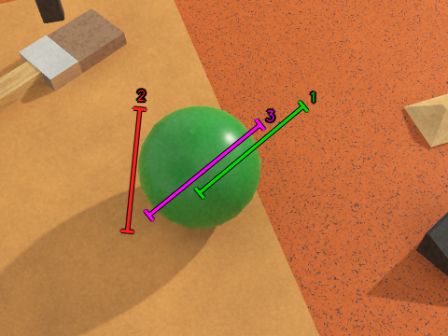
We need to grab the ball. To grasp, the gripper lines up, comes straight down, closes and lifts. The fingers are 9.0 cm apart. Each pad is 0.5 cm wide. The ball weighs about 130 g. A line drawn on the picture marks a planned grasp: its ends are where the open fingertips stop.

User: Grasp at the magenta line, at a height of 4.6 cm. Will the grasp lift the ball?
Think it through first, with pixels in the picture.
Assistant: Open fingertips: (149, 215) and (260, 124)
Way in: clear.
The fingers overlap it by 2.7 cm from their tips.
Width at the pads: 6.9 cm
Once gripped, the pads press on it about 15° from head-on.
Weight: about 130 g
Center of mass: (199, 167), 0.9 cm horizontally from the middle of where it's gripped
The pads can hold that.
Answer: Yes
